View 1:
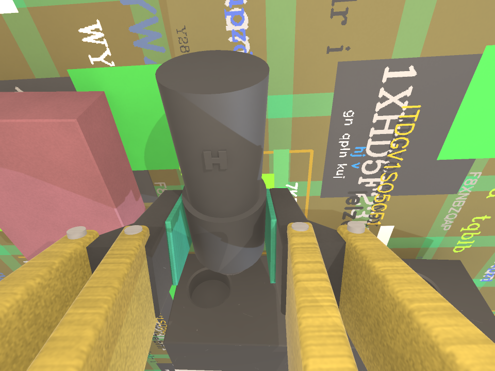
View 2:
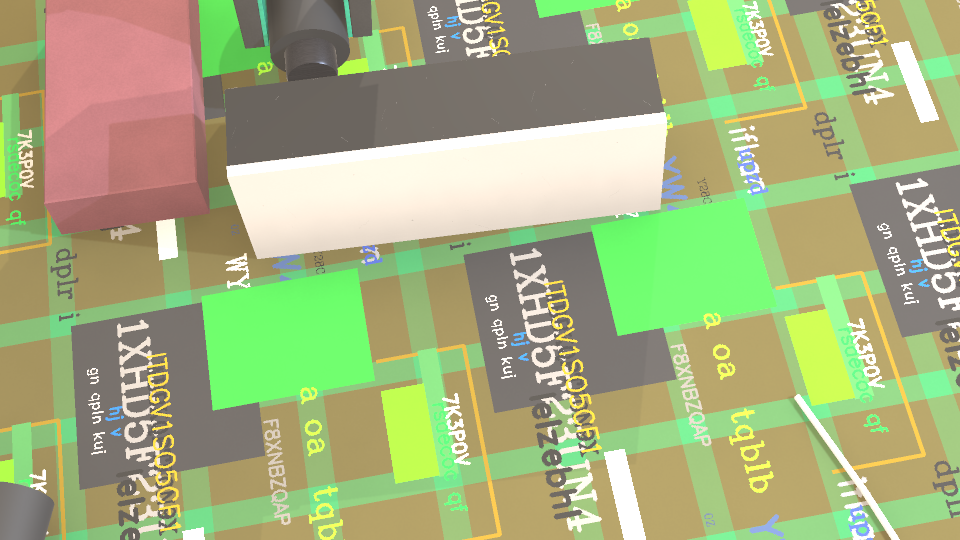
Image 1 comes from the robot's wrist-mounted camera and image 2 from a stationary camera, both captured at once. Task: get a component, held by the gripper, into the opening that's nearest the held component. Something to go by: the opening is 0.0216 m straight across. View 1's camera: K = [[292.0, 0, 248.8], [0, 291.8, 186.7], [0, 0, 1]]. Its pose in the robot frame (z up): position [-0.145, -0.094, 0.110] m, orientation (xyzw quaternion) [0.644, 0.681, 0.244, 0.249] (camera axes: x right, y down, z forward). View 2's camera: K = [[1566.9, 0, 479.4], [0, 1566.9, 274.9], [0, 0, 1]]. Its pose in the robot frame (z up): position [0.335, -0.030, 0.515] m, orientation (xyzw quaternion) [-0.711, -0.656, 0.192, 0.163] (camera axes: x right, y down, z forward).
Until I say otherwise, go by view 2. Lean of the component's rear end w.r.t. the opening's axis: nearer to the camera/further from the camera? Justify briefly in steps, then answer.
Tip at [312, 77]
30 mm back along its center line: [306, 14]
If it were straight, that would be at [308, 16]
The difference has a component of 1.7 px nearer to the camera
At about 1.62 px/mm, that's 1.7 / 1.62 = 1.0 mm
Its rear end leans asin(1.0 / 30) = 2° that way, so its tip points further from the camera
Answer: nearer
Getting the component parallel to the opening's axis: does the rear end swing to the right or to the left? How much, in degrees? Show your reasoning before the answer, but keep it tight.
Tip at [312, 77]
30 mm back along its center line: [306, 14]
If it were straight, that would be at [308, 16]
The difference has a component of 1.3 px to the left
At about 2.55 px/mm, that's 1.3 / 2.55 = 0.5 mm
Its rear end leans asin(0.5 / 30) = 1° that way, so its tip points to the right
Answer: right, 1°
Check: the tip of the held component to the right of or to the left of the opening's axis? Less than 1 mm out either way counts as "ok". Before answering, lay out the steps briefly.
Tip at [312, 77], opening at [284, 126]
Gap along the axis ≈ 22.7 mm
Pushed straight in, it lands at [315, 125]
Its miss has a component of 31.4 px to the right
Scale that way ≈ 2.66 px/mm
Offset = 31.4 / 2.66 = 11.8 mm
Answer: right
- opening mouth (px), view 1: [209, 286]
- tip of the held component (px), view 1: [230, 256]
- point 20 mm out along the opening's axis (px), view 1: [205, 263]
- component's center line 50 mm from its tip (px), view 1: [223, 175]
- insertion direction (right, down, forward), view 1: [0.00, 0.76, 0.65]
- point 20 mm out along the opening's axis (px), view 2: [281, 83]
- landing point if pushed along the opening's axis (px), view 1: [232, 283]
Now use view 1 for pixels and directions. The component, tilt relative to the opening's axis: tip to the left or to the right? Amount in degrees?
right, 1°
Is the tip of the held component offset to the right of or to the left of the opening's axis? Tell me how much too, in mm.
right, 11.8 mm
